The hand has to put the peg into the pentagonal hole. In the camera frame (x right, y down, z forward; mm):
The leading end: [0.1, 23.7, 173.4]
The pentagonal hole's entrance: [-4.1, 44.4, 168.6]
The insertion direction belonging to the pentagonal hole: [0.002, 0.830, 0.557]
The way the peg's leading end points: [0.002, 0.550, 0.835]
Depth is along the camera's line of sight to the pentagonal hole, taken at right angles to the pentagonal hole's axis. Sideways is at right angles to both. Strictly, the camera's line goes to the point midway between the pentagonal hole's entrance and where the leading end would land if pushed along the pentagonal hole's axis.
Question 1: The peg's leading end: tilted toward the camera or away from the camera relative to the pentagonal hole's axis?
Away

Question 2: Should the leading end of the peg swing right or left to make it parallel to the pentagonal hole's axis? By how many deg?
0 degrees

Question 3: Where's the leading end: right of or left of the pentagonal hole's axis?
Right

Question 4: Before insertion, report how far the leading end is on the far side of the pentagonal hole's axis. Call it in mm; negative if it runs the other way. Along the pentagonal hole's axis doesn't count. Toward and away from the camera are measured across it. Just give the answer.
15.4
